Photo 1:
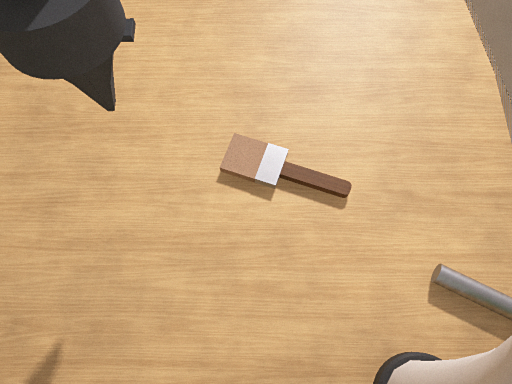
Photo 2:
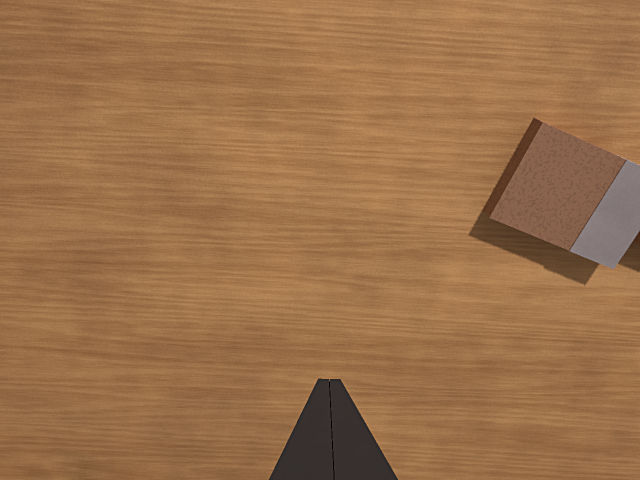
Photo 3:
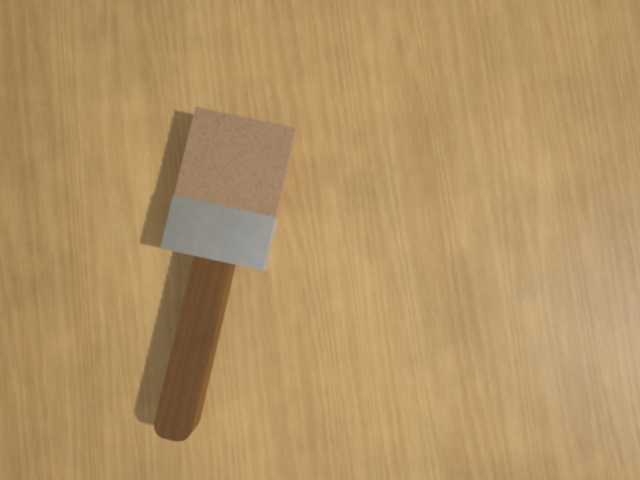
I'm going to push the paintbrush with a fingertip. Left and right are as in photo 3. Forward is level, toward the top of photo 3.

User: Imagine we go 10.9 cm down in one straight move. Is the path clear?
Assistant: Yes.
